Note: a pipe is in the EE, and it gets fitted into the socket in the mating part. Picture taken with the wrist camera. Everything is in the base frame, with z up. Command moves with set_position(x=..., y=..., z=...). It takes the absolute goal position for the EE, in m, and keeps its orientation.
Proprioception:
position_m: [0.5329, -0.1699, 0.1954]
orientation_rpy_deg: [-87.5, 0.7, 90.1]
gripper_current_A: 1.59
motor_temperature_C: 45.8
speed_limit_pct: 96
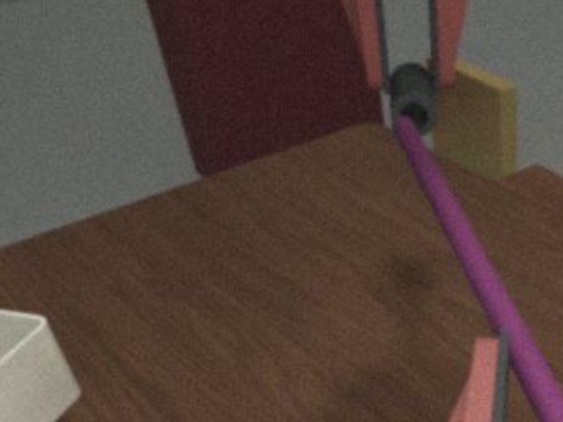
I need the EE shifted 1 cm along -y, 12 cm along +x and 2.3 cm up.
set_position(x=0.6529, y=-0.1799, z=0.2184)
